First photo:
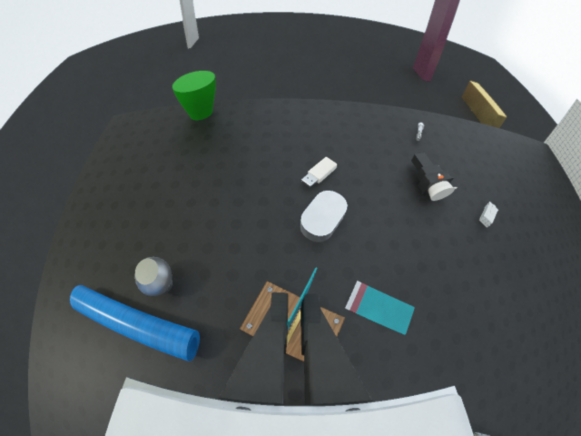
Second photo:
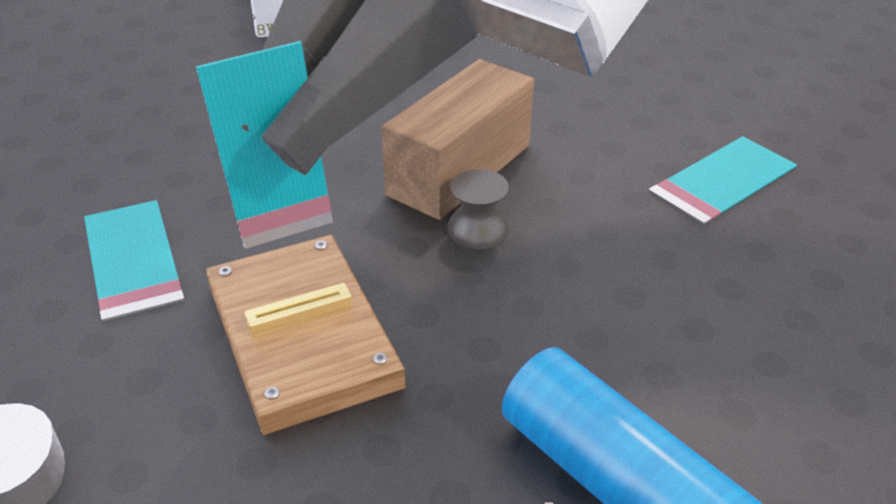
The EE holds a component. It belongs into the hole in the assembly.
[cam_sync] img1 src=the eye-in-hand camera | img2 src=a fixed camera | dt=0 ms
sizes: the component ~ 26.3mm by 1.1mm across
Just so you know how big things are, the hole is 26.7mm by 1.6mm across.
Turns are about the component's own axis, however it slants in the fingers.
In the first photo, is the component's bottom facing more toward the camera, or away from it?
Away
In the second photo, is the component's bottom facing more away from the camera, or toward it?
Away
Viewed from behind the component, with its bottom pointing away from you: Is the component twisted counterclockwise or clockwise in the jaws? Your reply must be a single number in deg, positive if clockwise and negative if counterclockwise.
25.1
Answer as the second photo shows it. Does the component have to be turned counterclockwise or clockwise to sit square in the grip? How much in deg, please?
Counterclockwise, 25.1°
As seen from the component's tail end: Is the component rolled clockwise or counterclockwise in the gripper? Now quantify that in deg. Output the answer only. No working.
Clockwise, 25.1°
